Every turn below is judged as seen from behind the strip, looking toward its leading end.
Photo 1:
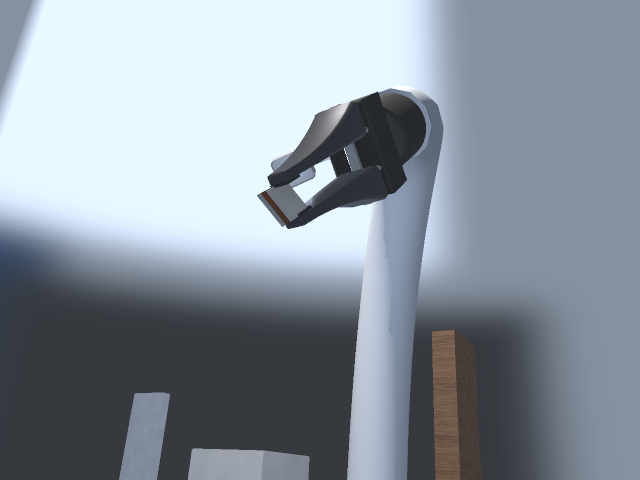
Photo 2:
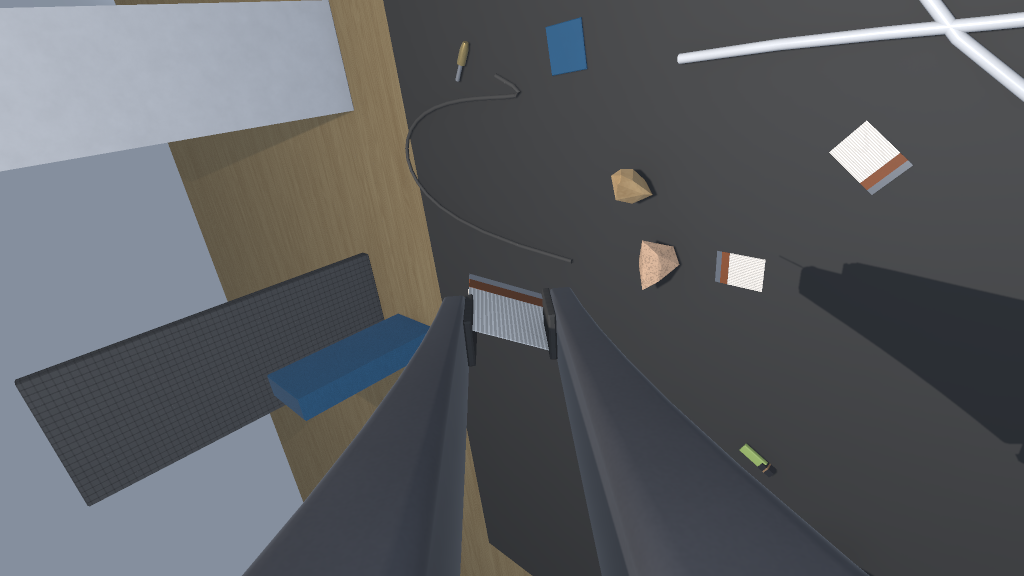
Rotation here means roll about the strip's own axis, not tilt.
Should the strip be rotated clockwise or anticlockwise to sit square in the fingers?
Anticlockwise

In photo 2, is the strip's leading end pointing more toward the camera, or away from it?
Away
